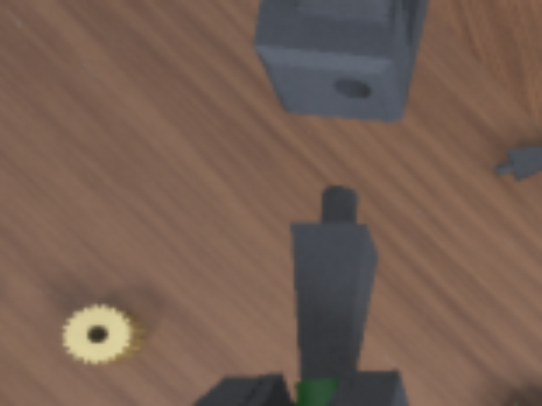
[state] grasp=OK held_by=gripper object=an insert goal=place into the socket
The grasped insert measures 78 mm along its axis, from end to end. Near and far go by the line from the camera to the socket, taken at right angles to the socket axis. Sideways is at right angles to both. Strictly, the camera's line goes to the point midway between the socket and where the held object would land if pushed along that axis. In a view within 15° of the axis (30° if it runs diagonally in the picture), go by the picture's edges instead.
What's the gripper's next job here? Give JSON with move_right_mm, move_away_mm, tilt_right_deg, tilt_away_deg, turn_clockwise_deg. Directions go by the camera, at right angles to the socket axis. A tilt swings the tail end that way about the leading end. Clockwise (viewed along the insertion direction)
{"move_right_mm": 0.2, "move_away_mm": 0.1, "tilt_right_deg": -2, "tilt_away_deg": -1, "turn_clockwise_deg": 0}
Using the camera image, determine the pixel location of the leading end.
[340, 192]
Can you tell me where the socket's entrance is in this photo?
[353, 88]
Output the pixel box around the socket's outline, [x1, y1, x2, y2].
[333, 78, 372, 98]
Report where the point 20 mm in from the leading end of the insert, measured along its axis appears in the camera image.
[332, 307]
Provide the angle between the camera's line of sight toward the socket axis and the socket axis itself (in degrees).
59
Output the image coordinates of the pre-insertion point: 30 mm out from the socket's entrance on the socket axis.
[336, 248]
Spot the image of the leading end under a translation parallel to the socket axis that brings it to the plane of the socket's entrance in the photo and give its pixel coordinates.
[351, 88]
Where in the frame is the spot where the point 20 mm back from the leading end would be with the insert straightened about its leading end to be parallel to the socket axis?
[328, 307]
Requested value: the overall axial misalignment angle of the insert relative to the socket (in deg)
2
